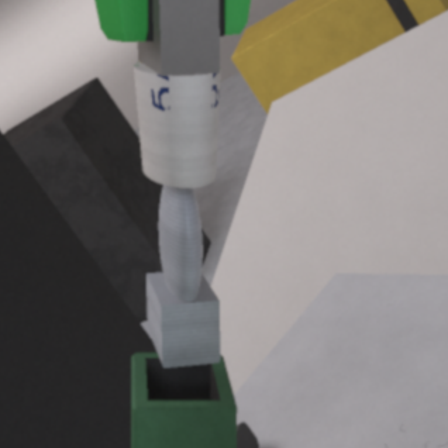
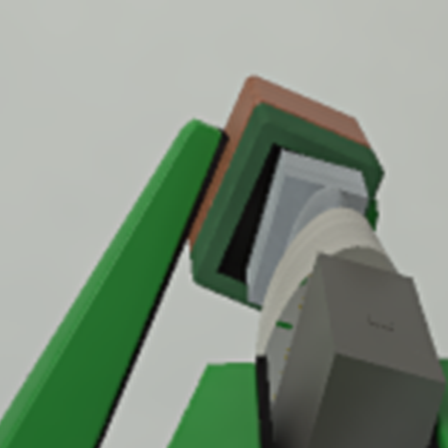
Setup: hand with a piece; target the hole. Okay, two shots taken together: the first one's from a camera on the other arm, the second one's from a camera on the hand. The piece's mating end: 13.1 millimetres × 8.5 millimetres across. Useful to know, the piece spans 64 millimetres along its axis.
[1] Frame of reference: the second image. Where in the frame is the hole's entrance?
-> (288, 225)
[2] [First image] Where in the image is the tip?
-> (182, 346)
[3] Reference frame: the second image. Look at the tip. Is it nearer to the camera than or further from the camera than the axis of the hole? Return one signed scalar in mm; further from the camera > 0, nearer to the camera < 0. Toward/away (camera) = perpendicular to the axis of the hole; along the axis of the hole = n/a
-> -1.4
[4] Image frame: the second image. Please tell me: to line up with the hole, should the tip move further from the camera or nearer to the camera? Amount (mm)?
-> further, 1.4 mm
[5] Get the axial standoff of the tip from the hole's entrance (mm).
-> 4.0 mm
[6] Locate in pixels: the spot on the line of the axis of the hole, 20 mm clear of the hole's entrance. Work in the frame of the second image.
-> (307, 287)
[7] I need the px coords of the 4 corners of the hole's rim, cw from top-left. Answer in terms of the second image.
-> (272, 142), (361, 180), (304, 309), (215, 271)
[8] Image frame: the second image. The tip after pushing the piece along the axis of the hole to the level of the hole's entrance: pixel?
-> (300, 208)
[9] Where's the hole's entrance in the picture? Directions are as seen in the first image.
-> (180, 377)
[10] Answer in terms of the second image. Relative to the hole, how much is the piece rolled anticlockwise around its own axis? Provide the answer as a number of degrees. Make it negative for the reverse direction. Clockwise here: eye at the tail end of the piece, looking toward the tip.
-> 8
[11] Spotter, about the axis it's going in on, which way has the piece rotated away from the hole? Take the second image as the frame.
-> Counterclockwise
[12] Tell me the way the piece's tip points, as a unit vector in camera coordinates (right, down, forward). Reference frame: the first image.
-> [0.03, 0.98, 0.18]
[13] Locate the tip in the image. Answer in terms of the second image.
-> (303, 219)
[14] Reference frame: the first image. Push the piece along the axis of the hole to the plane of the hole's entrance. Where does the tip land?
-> (182, 371)
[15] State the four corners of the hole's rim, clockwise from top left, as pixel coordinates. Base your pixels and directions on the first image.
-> (145, 357), (210, 357), (220, 400), (147, 400)
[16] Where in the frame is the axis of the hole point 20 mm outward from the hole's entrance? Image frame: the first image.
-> (182, 248)
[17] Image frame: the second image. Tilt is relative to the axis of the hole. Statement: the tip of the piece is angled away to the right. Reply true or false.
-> true
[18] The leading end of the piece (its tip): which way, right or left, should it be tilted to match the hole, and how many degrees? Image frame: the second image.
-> Left, 3°
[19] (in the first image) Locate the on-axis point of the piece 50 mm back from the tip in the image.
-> (174, 15)
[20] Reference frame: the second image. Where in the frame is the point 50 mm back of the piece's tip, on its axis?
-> (335, 425)
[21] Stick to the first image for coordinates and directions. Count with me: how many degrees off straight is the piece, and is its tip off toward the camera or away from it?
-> 2 degrees, away from the camera.
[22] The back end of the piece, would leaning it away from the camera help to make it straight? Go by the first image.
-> Yes
